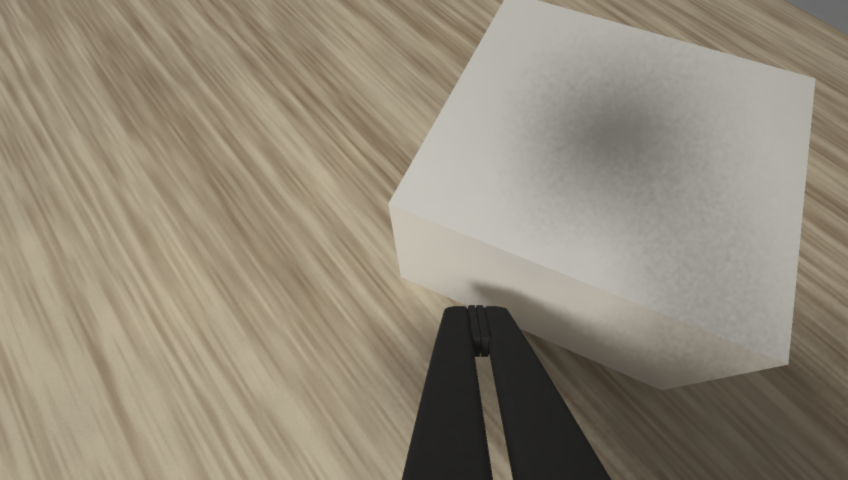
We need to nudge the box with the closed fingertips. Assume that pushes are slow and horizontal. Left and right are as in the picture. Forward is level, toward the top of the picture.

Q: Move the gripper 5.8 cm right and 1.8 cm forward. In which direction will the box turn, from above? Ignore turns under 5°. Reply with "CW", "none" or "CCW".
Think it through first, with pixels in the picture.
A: The push goes from (475, 313) to (656, 257).
In the picture, it goes mostly right.
The center of mass is at (584, 189). Projected to the push's height, it's at (600, 163).
The push's line passes below the center of mass.
Pushing right, below the center of mass, turns it counterclockwise.
Answer: CCW

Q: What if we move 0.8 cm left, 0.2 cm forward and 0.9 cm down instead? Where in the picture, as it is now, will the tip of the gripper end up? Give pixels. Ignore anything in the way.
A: (446, 316)

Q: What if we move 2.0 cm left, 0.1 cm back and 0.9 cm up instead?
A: (406, 309)

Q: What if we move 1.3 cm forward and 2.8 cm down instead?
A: (466, 299)

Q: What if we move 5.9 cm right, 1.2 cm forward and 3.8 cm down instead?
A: (616, 307)

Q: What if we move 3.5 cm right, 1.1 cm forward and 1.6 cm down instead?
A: (571, 295)

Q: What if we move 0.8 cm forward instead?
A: (473, 286)

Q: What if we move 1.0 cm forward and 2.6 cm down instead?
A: (466, 305)
